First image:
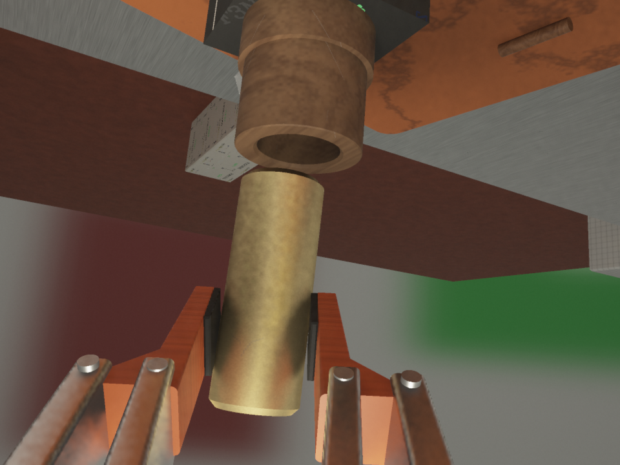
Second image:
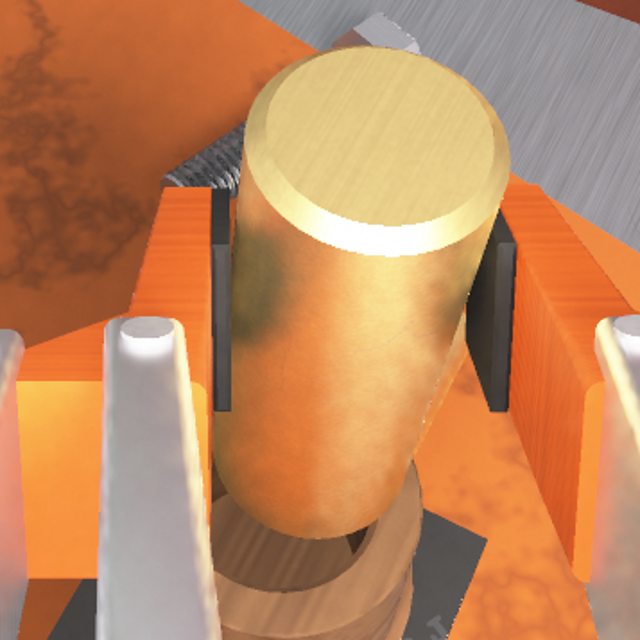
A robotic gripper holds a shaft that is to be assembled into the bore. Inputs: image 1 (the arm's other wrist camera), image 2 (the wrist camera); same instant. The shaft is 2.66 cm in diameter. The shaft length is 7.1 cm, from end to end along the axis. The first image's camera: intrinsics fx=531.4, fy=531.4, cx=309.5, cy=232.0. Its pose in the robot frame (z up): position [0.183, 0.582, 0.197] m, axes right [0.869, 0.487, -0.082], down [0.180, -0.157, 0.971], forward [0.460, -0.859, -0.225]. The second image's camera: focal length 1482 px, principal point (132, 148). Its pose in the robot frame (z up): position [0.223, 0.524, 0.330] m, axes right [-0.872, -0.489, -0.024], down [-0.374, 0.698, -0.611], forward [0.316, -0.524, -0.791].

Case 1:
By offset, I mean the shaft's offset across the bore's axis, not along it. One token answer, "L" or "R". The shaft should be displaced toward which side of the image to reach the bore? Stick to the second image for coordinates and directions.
L
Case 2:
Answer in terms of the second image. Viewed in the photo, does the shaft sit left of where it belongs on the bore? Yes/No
No
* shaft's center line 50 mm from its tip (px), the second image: (353, 248)
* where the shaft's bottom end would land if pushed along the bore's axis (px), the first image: (286, 153)
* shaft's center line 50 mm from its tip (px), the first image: (262, 338)
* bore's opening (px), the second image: (276, 492)
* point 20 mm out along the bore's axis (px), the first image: (292, 212)
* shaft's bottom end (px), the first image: (283, 180)
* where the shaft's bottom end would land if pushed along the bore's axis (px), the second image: (303, 481)
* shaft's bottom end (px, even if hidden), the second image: (308, 452)
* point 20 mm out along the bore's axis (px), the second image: (284, 426)
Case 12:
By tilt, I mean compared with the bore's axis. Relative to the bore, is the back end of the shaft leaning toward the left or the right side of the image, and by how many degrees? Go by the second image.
Toward the right side, 2 degrees
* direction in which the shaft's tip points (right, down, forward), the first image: [0.11, -0.97, 0.23]
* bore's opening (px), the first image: (298, 152)
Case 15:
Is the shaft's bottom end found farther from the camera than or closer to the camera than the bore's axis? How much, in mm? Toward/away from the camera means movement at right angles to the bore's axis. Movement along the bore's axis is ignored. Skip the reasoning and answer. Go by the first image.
farther, 1.9 mm
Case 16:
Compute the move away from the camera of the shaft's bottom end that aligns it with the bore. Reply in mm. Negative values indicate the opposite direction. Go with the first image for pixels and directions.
-1.9
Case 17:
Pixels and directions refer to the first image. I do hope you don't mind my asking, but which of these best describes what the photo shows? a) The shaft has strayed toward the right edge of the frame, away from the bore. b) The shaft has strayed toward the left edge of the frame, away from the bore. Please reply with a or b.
b
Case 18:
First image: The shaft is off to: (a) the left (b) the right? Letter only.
a
